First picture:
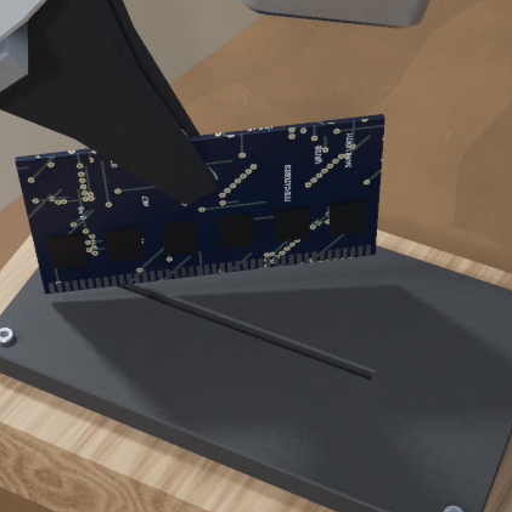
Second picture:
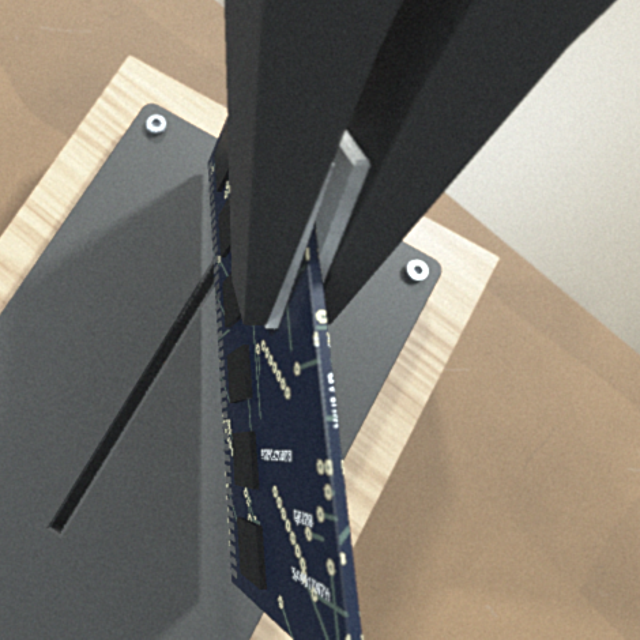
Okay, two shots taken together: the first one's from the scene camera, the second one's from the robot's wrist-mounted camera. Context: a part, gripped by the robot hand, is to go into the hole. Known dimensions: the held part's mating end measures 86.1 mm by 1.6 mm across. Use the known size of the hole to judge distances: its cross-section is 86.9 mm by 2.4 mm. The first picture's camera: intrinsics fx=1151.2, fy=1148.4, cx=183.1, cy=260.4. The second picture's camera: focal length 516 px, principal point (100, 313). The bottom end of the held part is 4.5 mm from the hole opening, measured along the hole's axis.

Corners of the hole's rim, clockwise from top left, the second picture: (257, 191), (266, 196), (63, 528), (53, 521)
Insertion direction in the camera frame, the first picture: [0.01, 0.68, 0.73]
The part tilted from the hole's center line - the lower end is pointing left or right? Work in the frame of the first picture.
Right
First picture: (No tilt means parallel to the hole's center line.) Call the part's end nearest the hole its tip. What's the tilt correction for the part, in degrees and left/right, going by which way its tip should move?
3° left
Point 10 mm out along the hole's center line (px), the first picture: (211, 289)
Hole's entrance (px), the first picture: (211, 315)
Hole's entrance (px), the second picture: (166, 349)
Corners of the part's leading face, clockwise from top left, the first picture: (52, 289), (366, 251), (367, 256), (53, 294)
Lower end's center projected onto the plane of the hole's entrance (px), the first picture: (210, 284)
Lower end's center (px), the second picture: (222, 350)
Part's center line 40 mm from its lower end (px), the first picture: (201, 154)
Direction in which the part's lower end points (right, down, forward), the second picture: [-0.02, 0.25, 0.97]
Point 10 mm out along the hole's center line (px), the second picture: (172, 342)
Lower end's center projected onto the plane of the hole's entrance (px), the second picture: (217, 353)
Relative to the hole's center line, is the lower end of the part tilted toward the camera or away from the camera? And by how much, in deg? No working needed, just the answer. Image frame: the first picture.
Toward, 2 degrees
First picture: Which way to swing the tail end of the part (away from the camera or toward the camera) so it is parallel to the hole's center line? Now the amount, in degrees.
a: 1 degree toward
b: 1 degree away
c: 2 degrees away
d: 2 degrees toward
d
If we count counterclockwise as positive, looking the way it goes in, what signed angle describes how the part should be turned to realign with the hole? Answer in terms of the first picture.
-32°
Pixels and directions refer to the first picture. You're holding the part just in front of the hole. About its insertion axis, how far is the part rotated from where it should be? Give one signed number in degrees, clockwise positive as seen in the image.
-32°
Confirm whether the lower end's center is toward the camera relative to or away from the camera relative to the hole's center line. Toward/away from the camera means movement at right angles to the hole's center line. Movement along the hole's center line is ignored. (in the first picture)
Away
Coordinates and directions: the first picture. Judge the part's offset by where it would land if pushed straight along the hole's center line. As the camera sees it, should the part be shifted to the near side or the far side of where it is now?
the near side
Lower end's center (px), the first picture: (210, 272)
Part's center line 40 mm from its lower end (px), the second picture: (299, 295)
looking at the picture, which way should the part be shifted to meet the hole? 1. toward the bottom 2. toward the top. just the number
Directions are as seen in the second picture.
2
